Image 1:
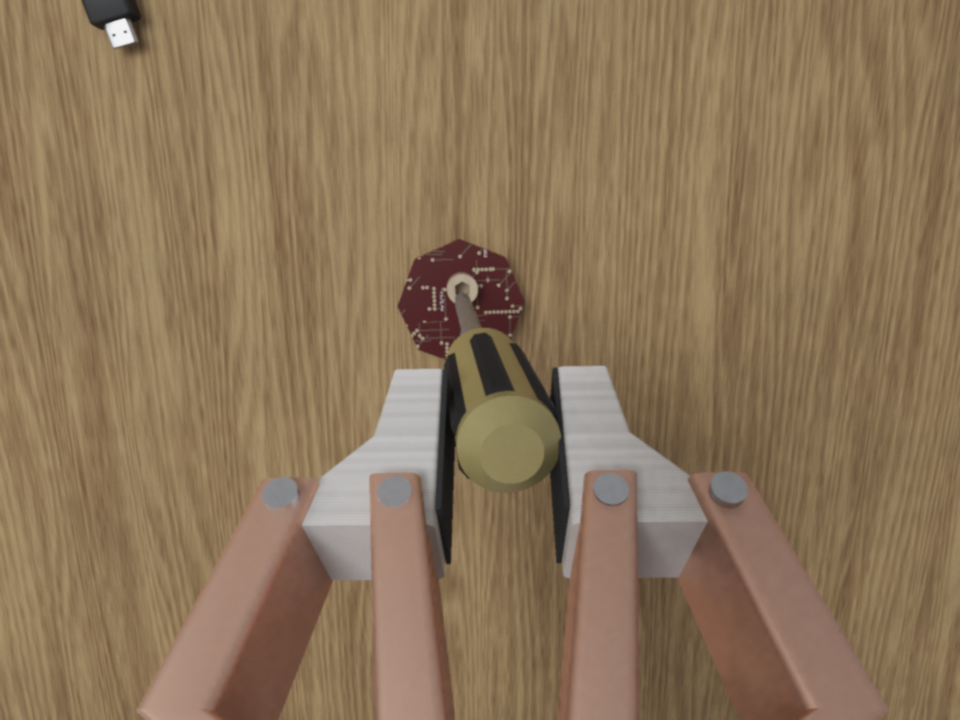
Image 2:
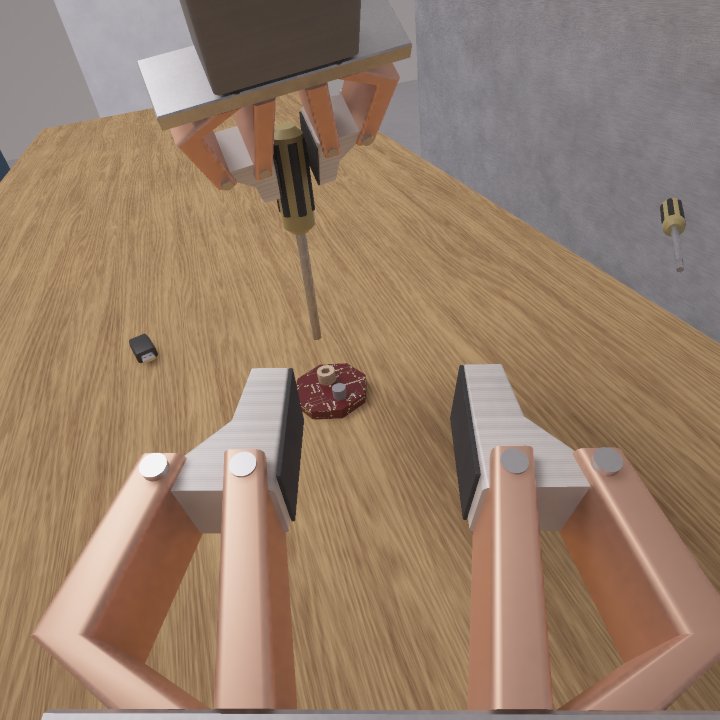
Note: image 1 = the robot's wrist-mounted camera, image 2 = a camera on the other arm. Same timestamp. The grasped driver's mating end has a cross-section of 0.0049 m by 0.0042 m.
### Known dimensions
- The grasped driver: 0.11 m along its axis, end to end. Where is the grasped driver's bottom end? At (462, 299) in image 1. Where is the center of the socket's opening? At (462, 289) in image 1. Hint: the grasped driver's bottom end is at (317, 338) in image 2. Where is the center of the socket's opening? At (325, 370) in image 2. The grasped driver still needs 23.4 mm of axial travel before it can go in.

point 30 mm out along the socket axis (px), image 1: (465, 303)
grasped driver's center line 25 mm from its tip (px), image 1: (468, 318)
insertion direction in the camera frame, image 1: [-0.06, -0.24, 0.97]
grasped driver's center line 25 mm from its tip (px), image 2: (311, 299)
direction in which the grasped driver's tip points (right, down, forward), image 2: [0.07, 0.77, 0.64]
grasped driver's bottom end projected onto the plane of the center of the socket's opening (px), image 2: (324, 370)
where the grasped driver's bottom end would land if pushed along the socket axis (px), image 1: (459, 289)
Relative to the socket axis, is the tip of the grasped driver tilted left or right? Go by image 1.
left
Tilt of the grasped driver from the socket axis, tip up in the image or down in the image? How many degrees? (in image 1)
2.7 degrees up
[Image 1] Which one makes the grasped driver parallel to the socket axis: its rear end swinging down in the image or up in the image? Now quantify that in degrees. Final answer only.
2.7 degrees up
